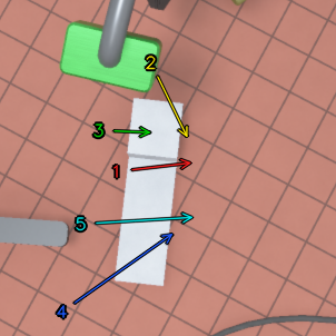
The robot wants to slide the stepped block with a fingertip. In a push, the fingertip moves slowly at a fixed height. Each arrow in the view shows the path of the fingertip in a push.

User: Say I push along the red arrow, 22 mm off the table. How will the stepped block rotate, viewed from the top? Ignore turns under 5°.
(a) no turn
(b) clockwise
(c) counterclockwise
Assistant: a
